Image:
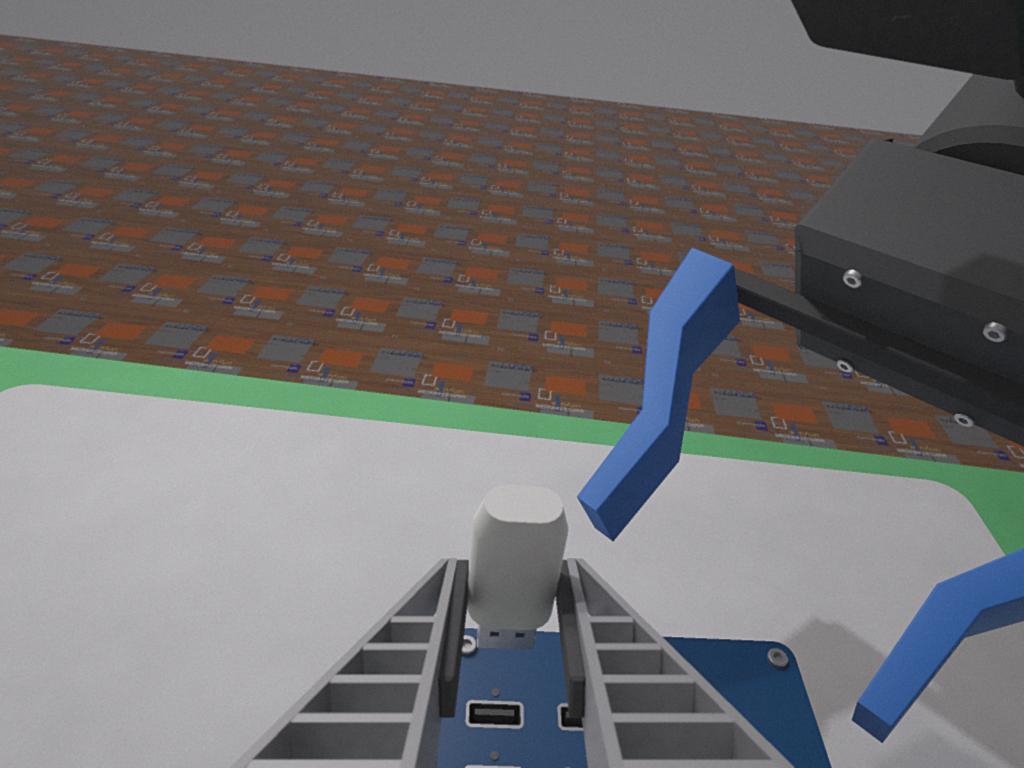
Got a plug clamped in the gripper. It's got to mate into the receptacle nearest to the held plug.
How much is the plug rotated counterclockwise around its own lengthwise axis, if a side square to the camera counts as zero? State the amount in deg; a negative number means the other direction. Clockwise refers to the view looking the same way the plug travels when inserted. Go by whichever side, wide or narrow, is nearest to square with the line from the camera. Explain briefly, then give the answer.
Across its tip, its midline runs from (477, 638) to (533, 640)
Square to the camera, that would run from (477, 635) to (532, 643)
So it's rolled about 7° counterclockwise
=> +7

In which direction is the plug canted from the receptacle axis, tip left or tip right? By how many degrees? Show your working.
Tip at (505, 639)
30 mm back along its center line: (516, 553)
If it were straight, that would be at (517, 552)
The difference has a component of 0.6 px left
At about 5.33 px/mm, that's 0.6 / 5.33 = 0.1 mm
Its tail end leans asin(0.1 / 30) = 0° that way
=> 0 deg

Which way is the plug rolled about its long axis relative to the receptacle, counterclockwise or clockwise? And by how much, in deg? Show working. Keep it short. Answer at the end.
Across its tip, its midline runs from (477, 638) to (533, 640)
Matched to the receptacle, that would run from (477, 638) to (533, 640)
So it's rolled about 0°
=> 0 deg
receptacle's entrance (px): (494, 714)
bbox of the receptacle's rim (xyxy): [468, 702, 520, 725]
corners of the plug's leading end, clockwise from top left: (477, 628), (532, 631), (533, 650), (476, 648)
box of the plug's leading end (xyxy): [476, 628, 533, 650]
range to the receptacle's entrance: 19.3 cm
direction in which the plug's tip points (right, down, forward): [-0.08, 0.77, 0.64]
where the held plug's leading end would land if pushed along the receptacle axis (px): (494, 714)
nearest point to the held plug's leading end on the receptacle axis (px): (505, 639)
